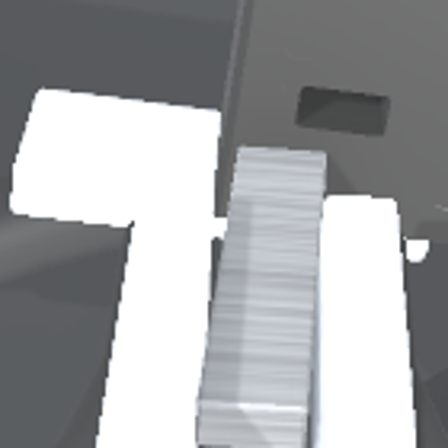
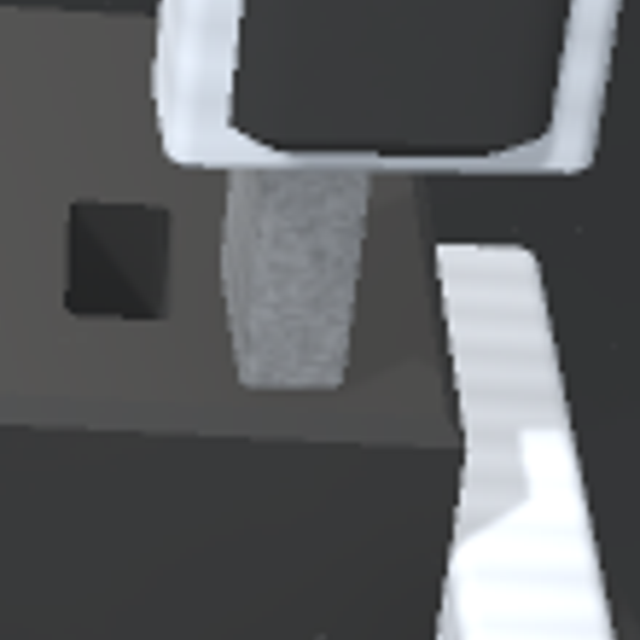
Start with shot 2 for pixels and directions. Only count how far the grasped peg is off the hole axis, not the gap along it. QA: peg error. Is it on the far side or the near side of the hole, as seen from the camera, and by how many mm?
Near side, 4.1 mm
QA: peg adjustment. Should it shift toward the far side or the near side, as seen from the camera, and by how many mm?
Far side, 4.1 mm
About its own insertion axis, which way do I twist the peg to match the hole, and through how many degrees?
Clockwise, through 5 degrees.
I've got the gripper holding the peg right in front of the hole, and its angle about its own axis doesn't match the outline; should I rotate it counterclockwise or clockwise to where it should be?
Rotate it 5° clockwise.
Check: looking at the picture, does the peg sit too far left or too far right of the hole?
Too far right
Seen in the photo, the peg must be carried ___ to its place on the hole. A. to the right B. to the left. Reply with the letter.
B
